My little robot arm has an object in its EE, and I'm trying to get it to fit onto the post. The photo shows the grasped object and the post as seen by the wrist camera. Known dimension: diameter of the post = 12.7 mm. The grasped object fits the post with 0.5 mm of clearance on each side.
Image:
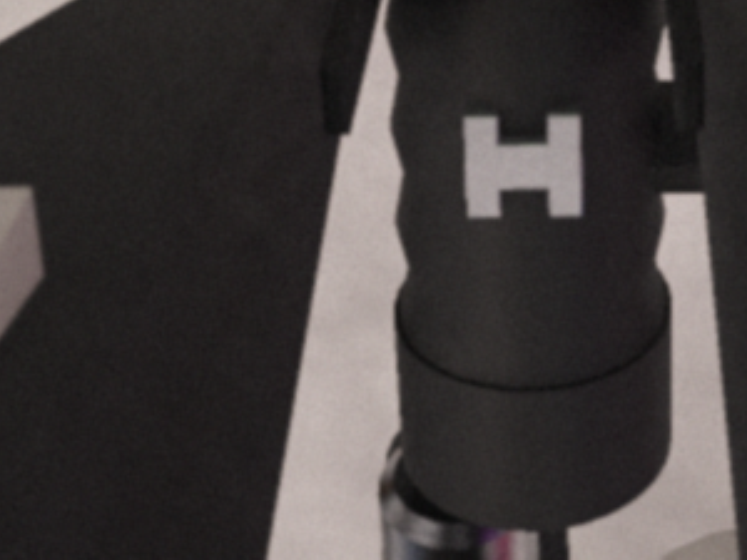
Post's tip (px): (457, 473)
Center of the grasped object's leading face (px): (536, 437)
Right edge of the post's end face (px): (521, 469)
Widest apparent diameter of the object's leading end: 270 px
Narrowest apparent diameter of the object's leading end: 180 px
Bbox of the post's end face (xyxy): [392, 425, 520, 524]
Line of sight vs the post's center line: 44°
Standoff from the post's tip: 3.1 mm
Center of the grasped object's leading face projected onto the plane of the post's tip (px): (537, 465)
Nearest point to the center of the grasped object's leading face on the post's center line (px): (455, 444)
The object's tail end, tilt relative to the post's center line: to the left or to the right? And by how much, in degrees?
0°
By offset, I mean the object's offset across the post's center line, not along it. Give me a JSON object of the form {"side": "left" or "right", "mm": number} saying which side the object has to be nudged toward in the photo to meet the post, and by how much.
{"side": "left", "mm": 6.4}
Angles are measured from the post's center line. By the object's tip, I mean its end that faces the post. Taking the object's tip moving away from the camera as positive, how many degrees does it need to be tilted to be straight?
6°
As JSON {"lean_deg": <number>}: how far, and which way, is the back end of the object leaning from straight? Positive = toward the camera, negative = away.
{"lean_deg": -6}
